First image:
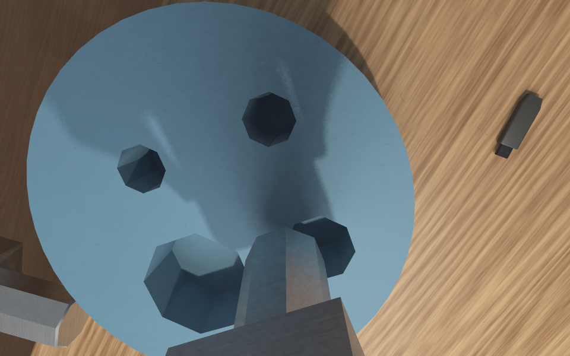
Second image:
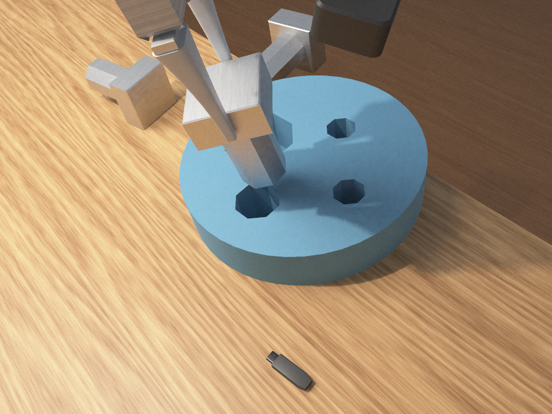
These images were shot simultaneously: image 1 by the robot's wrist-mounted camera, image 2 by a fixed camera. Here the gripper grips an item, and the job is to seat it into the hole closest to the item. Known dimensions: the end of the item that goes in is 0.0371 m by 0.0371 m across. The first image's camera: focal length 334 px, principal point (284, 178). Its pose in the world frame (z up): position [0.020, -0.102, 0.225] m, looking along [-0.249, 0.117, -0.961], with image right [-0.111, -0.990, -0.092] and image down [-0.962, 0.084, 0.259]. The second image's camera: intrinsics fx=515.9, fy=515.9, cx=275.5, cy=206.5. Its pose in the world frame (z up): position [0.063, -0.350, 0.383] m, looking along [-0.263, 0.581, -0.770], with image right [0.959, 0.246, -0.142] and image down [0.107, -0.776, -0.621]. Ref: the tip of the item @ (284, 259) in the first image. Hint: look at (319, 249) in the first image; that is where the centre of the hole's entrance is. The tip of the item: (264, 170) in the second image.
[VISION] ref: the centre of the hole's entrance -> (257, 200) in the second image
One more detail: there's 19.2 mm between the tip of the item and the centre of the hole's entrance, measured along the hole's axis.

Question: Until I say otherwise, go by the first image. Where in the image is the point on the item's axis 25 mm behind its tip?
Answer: (284, 294)

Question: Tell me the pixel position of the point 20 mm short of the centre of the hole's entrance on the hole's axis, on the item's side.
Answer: (319, 267)

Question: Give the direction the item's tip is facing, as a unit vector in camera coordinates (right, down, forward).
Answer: [0.00, -0.39, 0.92]

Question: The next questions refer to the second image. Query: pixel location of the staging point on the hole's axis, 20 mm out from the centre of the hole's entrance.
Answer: (253, 184)

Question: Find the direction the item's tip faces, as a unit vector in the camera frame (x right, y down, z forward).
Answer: [0.30, 0.57, 0.76]

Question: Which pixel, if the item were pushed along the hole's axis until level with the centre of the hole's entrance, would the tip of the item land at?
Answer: (268, 185)

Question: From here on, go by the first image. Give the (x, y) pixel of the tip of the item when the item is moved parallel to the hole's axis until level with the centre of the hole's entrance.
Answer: (288, 242)

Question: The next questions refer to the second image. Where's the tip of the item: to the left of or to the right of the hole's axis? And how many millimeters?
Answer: 12.2 mm right

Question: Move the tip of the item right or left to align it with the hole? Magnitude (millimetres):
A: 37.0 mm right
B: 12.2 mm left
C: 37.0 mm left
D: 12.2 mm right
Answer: B

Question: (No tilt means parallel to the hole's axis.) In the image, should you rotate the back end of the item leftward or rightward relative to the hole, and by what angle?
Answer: Rightward, 10°

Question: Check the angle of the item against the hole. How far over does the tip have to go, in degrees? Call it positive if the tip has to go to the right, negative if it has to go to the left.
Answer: -10°

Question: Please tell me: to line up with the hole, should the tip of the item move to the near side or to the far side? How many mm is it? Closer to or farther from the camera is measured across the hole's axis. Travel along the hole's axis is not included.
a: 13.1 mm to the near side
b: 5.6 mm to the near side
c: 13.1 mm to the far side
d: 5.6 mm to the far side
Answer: a

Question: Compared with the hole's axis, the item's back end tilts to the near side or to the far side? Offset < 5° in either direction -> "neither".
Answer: neither
